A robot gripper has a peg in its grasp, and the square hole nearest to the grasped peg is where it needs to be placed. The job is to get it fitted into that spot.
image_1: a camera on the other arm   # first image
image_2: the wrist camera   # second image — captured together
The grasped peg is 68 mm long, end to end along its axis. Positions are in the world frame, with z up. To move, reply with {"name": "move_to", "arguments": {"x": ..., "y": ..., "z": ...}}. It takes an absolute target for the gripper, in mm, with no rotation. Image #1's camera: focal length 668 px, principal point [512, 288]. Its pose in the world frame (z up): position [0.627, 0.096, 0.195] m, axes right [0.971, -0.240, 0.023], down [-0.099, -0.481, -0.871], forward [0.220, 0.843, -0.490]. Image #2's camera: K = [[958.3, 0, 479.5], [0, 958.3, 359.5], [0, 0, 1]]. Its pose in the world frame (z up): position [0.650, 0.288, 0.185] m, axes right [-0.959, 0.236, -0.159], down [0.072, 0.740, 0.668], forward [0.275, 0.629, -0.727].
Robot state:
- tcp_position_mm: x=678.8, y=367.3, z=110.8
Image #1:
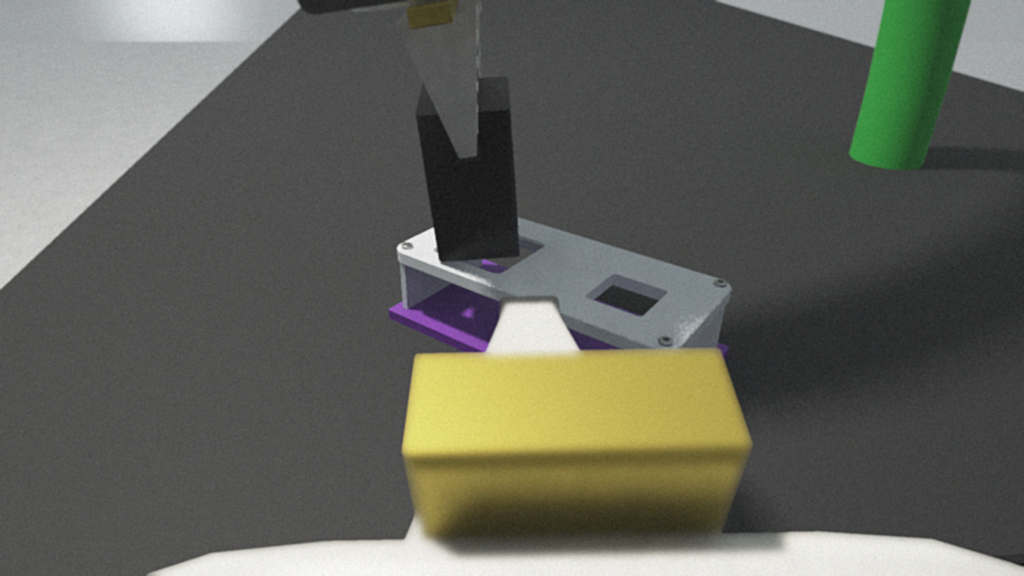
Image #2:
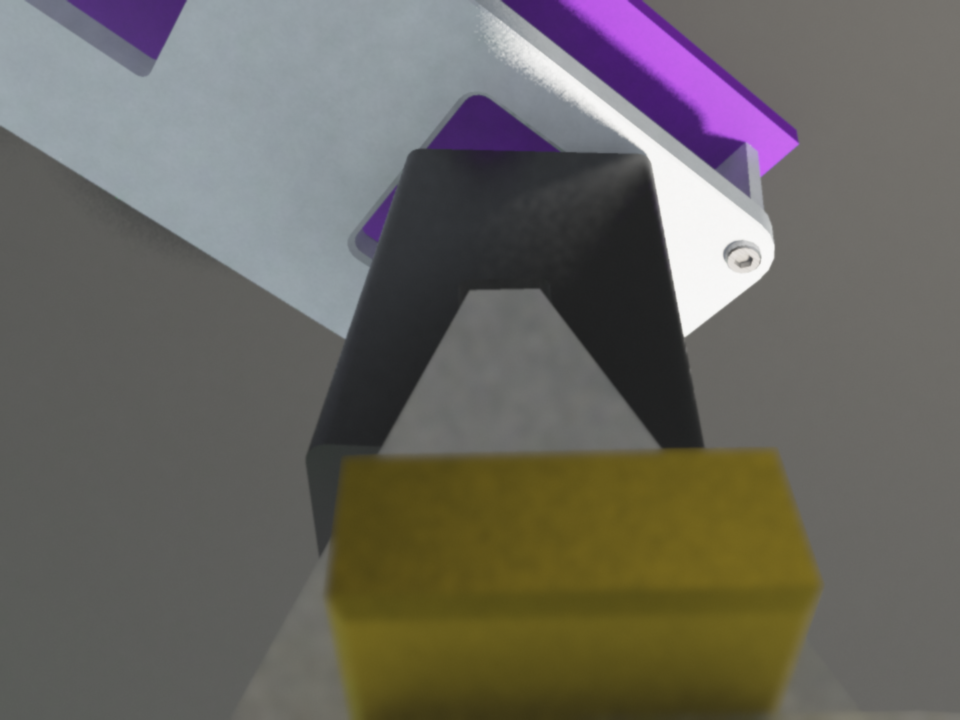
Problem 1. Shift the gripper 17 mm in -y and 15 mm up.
{"name": "move_to", "arguments": {"x": 678.8, "y": 350.3, "z": 125.8}}
